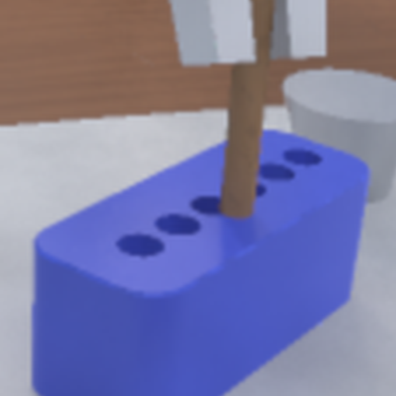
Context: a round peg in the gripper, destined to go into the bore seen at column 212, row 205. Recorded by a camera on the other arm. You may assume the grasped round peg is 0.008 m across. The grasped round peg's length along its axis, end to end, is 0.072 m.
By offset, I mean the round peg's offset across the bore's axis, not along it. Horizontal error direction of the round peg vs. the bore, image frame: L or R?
R
